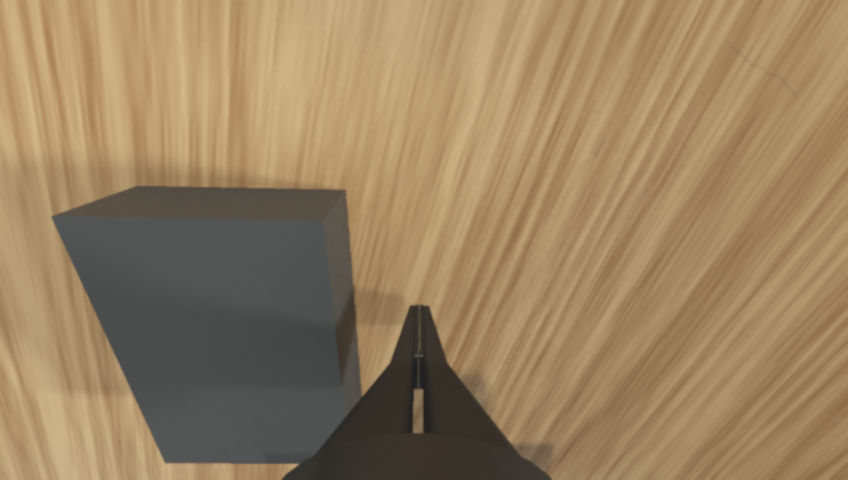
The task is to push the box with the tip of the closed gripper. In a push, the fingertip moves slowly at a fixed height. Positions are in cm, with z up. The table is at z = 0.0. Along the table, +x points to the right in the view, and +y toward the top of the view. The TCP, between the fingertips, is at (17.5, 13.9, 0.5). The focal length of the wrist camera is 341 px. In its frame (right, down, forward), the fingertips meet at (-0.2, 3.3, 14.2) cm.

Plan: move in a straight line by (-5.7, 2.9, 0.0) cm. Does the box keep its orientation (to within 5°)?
No
